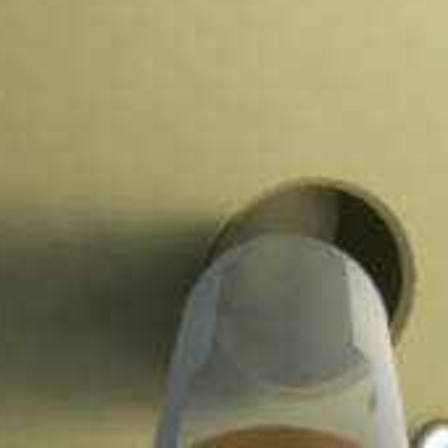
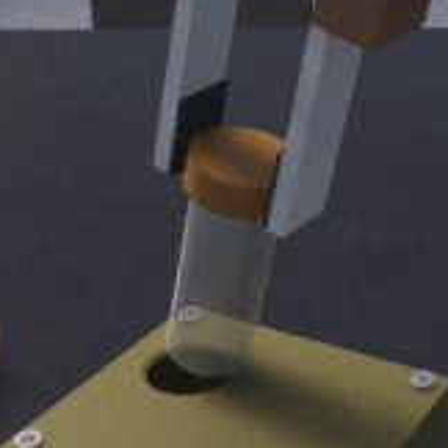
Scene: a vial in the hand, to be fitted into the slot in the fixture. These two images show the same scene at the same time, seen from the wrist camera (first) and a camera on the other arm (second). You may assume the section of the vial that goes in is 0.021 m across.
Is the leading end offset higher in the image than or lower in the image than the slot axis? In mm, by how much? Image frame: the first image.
2.3 mm lower
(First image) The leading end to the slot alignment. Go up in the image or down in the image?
Up
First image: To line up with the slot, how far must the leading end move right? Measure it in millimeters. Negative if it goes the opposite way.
4.1
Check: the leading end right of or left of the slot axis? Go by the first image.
Left
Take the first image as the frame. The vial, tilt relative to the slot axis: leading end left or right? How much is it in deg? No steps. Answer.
15° right
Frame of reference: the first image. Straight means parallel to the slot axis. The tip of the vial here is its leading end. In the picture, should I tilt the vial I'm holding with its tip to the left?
Yes
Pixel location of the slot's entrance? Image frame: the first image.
(309, 289)
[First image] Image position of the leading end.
(284, 334)
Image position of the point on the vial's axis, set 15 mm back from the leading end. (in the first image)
(282, 398)
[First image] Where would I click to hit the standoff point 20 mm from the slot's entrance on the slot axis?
(368, 368)
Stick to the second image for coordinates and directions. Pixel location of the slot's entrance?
(190, 367)
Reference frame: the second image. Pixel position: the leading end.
(208, 349)
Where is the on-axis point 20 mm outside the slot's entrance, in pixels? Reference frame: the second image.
(185, 296)
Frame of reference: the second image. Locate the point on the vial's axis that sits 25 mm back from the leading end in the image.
(223, 269)
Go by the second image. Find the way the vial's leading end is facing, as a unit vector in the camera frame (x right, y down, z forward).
[-0.21, 0.85, 0.49]
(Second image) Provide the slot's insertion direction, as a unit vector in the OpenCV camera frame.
[0.00, 0.93, 0.36]
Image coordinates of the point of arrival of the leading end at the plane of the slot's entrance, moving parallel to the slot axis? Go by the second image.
(209, 368)
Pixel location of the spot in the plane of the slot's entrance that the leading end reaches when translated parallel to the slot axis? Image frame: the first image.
(271, 314)
